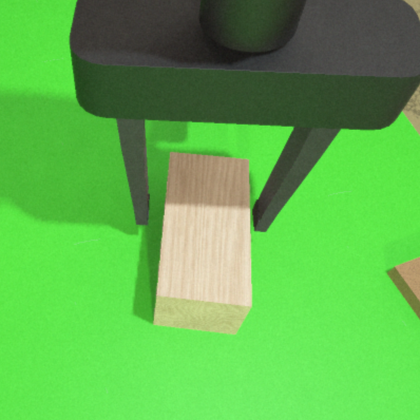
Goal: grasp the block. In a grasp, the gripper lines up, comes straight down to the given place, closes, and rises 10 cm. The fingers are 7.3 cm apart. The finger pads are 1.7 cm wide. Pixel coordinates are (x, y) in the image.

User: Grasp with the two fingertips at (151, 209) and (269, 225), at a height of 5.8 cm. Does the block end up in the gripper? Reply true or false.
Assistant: false
